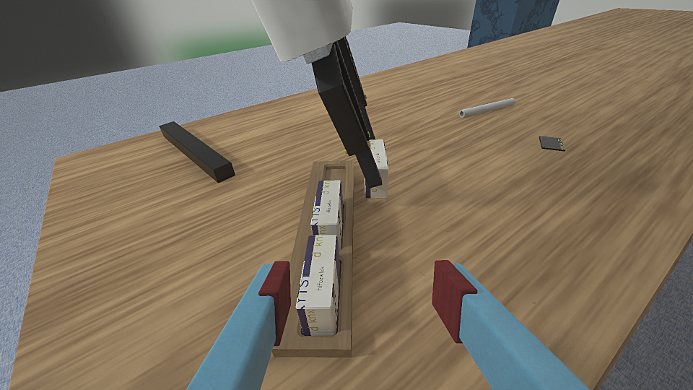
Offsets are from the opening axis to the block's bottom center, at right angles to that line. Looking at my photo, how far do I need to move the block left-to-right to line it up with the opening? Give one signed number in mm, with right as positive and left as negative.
-41 mm
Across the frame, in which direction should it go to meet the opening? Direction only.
left
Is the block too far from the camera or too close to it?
Too close to the camera, by 11 mm.
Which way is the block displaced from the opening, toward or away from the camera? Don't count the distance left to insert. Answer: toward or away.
toward
